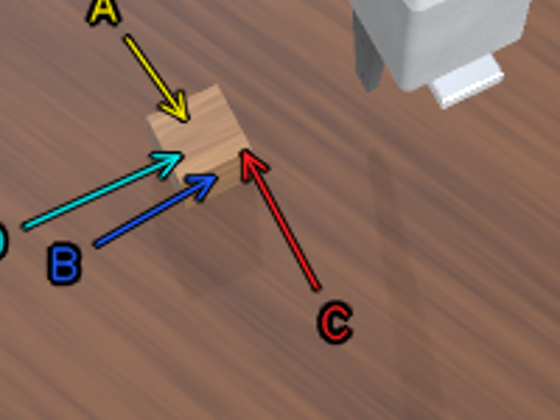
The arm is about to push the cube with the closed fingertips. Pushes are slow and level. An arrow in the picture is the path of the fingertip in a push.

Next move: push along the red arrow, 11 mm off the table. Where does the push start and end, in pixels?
From [316, 288] to [245, 154]

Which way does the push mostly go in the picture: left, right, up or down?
up

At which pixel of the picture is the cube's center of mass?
[201, 147]

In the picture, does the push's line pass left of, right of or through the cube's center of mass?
Right of it

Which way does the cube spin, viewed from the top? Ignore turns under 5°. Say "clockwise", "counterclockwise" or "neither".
counterclockwise
